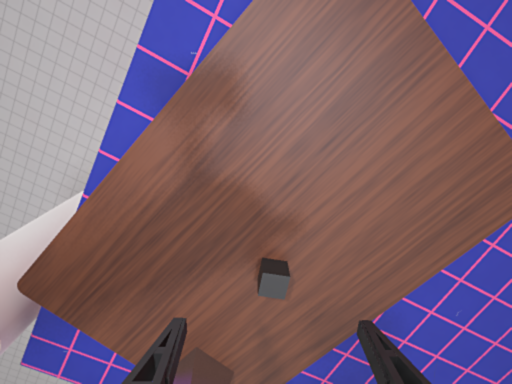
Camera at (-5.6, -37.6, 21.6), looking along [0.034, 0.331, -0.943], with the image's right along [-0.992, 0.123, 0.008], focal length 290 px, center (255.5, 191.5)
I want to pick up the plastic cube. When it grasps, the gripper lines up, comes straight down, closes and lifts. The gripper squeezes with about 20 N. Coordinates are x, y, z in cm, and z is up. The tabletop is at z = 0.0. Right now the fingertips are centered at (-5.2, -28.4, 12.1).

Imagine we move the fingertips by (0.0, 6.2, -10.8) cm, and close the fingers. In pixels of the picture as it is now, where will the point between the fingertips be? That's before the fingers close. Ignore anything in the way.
(272, 284)

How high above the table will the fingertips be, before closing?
1.4 cm

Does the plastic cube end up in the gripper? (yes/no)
yes

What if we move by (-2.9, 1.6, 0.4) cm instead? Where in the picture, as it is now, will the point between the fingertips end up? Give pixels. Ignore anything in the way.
(348, 356)

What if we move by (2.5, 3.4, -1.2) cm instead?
(227, 366)

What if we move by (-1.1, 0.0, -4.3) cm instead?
(288, 263)

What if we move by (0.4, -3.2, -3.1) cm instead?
(253, 222)

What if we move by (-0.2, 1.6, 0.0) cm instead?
(280, 354)
